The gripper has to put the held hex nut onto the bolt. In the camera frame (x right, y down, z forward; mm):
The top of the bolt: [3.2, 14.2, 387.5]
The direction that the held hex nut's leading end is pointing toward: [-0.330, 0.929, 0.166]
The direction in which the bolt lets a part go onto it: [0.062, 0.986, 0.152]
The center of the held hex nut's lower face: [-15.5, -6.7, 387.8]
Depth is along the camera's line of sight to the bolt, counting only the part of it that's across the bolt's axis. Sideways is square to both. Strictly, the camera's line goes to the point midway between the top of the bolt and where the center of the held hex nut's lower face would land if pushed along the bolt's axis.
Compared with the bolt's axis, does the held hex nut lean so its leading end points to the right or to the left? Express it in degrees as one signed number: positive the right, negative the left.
-23
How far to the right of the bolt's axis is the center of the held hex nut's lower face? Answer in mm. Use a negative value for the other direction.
-17
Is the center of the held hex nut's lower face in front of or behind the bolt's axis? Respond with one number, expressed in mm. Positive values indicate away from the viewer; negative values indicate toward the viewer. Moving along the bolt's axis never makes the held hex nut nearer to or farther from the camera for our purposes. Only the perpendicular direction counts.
4
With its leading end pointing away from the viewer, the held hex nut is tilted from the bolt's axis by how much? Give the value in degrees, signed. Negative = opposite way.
2
